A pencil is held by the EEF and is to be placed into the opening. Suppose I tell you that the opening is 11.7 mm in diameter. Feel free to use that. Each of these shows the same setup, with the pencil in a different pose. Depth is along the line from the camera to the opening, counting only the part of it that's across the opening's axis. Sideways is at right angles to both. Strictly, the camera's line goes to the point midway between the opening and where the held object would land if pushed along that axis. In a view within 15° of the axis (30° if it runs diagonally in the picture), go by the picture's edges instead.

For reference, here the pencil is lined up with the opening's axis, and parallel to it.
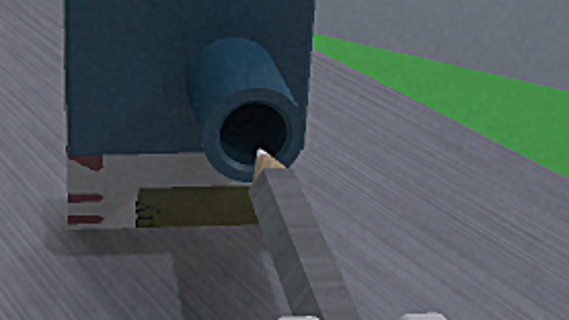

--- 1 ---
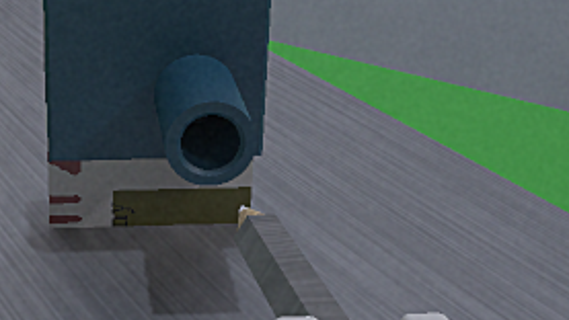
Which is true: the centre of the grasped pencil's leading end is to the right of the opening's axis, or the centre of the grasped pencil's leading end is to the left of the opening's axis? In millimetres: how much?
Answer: right, 2 mm
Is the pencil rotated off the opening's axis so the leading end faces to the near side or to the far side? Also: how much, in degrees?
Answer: far side, 8°
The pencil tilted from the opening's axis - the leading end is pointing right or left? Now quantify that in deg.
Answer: left, 5°
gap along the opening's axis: 29 mm

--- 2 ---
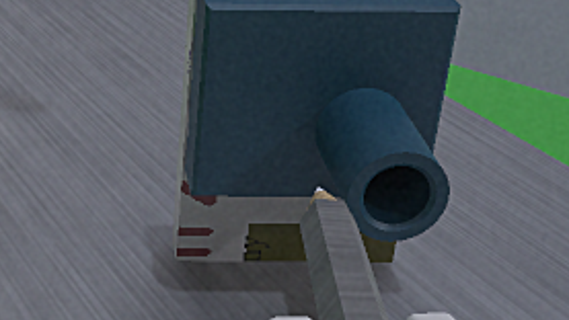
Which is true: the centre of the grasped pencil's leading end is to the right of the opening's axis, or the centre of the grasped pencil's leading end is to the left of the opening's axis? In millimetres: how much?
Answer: left, 11 mm
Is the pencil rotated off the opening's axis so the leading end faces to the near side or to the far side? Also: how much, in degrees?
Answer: far side, 11°
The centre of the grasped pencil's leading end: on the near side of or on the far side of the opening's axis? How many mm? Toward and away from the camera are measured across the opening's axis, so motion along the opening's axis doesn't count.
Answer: near side, 10 mm
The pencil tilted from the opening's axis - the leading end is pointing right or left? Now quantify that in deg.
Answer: right, 2°
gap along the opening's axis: 4 mm

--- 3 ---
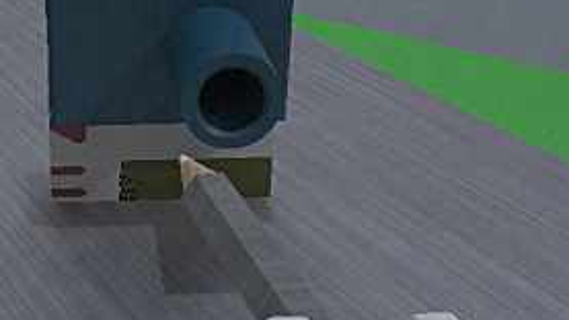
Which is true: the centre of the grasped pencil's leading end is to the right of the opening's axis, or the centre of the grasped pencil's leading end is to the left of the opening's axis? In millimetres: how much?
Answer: left, 11 mm
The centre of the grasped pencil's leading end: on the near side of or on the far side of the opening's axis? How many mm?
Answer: far side, 2 mm
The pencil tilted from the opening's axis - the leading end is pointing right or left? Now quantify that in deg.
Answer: left, 9°
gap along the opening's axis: 11 mm
